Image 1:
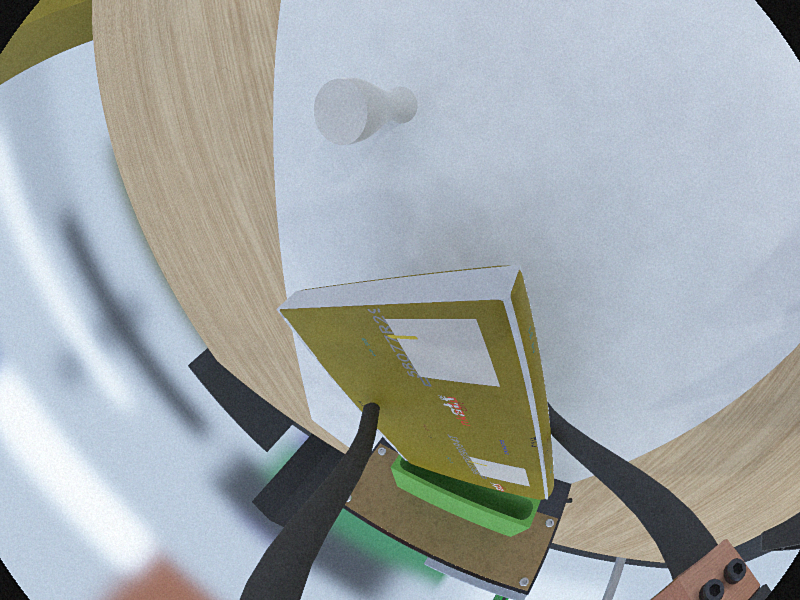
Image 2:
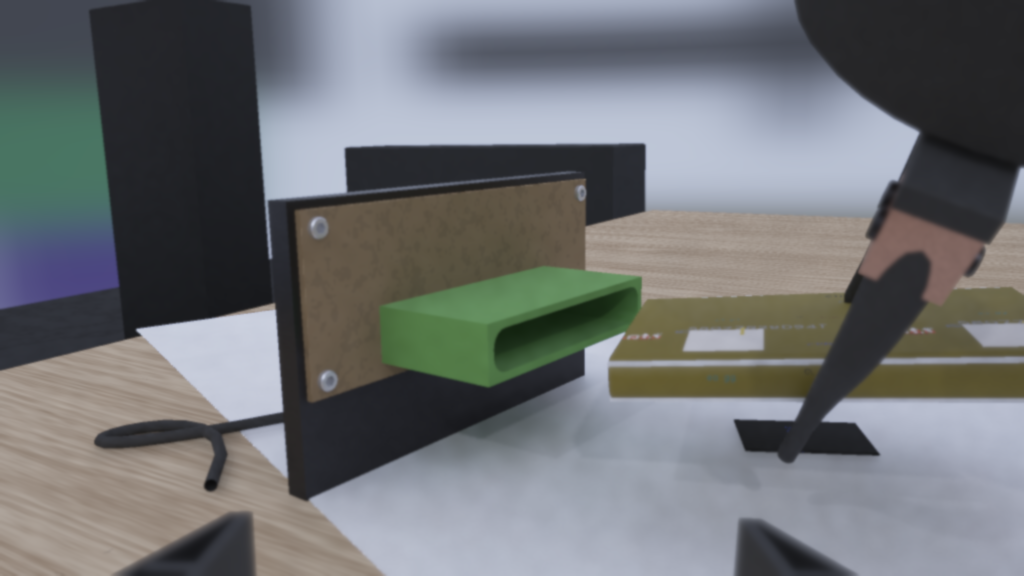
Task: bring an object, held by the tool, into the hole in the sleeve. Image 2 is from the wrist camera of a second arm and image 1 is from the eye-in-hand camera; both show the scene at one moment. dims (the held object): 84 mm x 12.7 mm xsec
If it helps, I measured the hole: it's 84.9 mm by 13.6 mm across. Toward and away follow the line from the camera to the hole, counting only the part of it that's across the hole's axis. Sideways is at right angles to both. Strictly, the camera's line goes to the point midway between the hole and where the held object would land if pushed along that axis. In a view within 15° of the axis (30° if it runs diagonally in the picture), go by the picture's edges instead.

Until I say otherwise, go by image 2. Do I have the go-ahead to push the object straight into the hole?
No. Tilt the object's tail end 10.2 deg down in the image and 19.1 deg toward the camera, pivoting on its leading end. Move the object 2.9 mm up in the image. Then push it straight in.
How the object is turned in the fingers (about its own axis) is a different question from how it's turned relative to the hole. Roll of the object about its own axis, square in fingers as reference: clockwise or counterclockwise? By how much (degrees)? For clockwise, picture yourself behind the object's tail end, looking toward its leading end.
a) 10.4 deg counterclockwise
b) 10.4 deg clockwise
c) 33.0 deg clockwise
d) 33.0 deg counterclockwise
c
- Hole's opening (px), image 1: (465, 486)
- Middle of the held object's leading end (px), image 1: (474, 472)
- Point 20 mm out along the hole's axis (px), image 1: (469, 476)
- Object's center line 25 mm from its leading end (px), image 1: (460, 452)
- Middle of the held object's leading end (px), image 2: (631, 343)
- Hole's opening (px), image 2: (574, 325)
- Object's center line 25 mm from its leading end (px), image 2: (713, 341)
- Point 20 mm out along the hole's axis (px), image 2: (627, 333)
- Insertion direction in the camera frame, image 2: [-0.79, -0.10, 0.61]
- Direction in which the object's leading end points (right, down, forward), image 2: [-0.95, 0.04, 0.30]
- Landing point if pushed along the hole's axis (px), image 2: (572, 333)
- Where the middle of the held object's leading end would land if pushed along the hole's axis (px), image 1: (469, 483)
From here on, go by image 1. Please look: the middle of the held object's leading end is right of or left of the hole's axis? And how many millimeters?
Right, 1.4 mm
